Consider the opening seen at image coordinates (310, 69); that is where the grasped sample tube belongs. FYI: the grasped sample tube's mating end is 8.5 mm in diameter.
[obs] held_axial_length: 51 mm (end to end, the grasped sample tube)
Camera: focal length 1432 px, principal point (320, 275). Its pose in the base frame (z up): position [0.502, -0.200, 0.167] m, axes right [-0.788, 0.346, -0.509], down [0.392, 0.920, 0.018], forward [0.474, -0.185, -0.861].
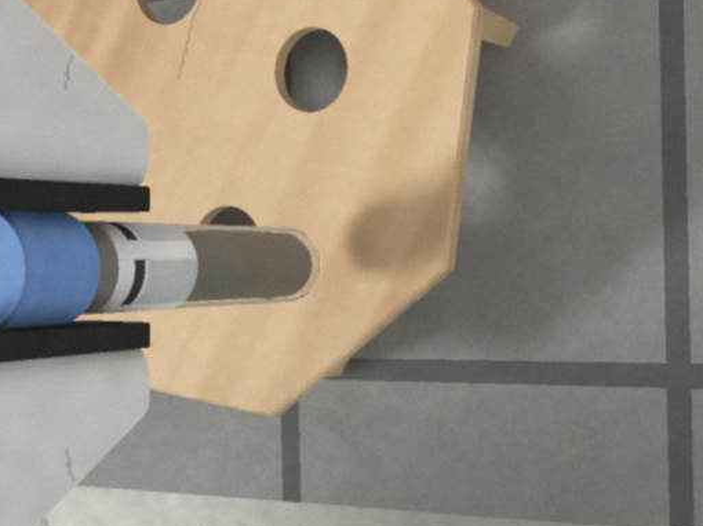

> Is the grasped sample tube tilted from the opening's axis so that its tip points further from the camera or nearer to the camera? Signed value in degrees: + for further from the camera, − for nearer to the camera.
1
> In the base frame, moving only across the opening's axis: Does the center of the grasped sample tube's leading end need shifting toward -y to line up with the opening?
Yes
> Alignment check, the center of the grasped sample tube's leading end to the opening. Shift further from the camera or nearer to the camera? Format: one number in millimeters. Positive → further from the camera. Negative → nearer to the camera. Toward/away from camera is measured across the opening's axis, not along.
3.8
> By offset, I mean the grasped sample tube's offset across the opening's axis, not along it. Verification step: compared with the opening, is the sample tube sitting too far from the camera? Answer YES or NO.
NO
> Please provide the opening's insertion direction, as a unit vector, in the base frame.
[0.00, 0.00, -1.00]
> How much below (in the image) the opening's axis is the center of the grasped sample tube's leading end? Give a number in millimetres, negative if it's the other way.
22.6
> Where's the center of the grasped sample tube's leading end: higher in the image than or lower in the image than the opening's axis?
Lower
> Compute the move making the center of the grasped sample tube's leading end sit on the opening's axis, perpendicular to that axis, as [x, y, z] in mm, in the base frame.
[-8.0, -21.5, 0.0]
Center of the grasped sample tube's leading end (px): (290, 264)
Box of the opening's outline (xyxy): [274, 26, 347, 112]
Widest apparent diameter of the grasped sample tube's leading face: 67 px
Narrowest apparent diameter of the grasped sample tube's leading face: 57 px
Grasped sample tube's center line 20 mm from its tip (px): (190, 266)
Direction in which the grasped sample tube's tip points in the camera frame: [0.49, -0.01, 0.87]
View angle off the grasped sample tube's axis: 31°
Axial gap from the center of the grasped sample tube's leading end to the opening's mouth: 6.7 mm
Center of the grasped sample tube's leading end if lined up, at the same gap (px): (280, 63)
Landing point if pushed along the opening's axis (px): (320, 264)
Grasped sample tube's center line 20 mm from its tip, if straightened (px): (186, 267)
